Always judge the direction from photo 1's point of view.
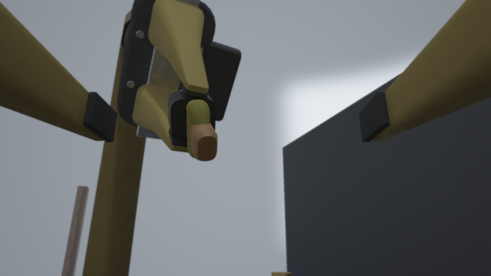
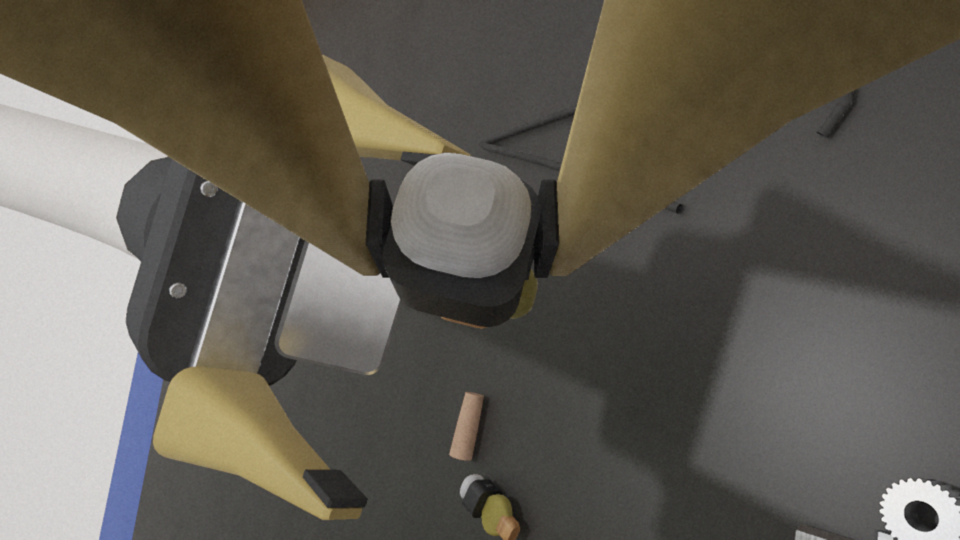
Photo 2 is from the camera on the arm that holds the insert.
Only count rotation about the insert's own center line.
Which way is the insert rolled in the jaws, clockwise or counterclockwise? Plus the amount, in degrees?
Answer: 14.4° counterclockwise
